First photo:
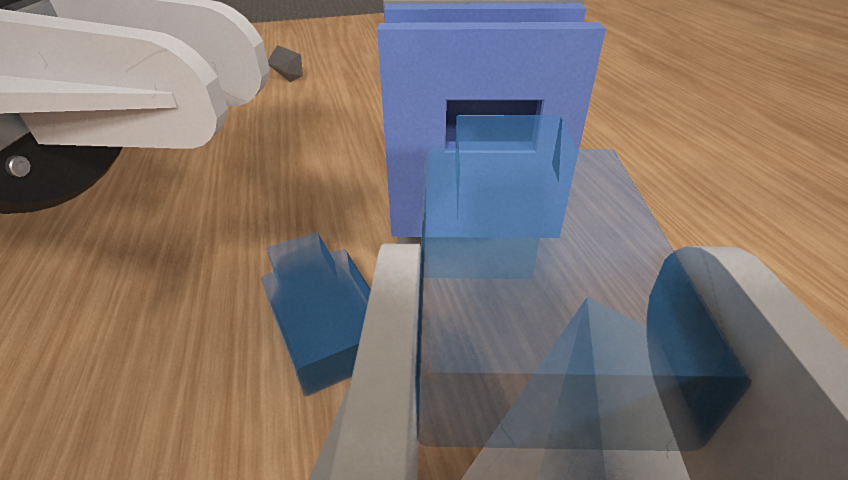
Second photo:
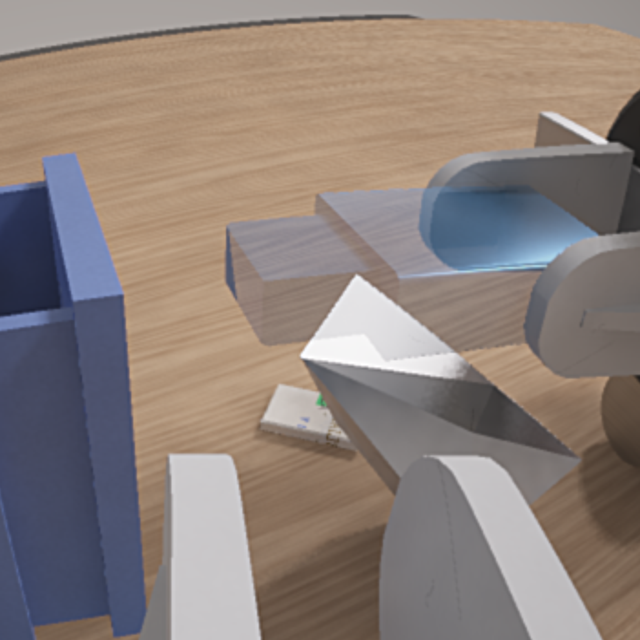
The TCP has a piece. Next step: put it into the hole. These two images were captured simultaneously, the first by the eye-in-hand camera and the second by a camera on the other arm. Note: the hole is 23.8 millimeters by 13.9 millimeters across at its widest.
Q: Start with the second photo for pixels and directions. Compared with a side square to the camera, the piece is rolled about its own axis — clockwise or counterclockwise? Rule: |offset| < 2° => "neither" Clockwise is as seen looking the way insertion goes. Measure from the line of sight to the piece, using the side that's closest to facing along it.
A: counterclockwise

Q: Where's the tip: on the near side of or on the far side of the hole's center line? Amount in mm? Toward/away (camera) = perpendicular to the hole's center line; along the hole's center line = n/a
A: 4 mm to the near side

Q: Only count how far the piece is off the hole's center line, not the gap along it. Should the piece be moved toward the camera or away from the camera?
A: away from the camera
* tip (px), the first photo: (505, 138)
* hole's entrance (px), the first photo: (492, 127)
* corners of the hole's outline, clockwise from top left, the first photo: (446, 101), (542, 101), (534, 151), (445, 151)
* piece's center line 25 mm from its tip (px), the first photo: (521, 207)
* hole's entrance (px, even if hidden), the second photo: (105, 344)
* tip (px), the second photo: (242, 281)
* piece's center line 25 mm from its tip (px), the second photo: (388, 267)
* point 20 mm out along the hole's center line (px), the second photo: (229, 328)
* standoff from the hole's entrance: 22 mm
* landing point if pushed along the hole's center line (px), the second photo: (101, 299)
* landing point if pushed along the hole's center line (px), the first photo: (495, 97)

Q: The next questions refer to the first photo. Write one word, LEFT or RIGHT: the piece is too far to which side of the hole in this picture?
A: RIGHT

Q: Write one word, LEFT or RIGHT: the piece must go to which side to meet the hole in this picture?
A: LEFT

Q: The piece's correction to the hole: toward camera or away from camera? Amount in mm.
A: Away from camera, 8 mm.

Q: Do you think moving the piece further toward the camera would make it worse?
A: Yes
